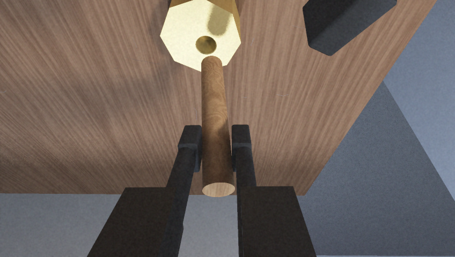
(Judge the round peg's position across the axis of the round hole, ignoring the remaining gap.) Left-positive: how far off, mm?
-5 mm
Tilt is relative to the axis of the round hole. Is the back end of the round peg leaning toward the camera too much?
Yes
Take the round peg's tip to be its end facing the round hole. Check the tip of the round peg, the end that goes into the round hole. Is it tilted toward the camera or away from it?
Away from it
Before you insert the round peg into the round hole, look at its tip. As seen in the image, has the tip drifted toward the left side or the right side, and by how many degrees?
The left side, 4 degrees
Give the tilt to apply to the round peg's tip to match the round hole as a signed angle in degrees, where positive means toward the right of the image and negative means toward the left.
+4°
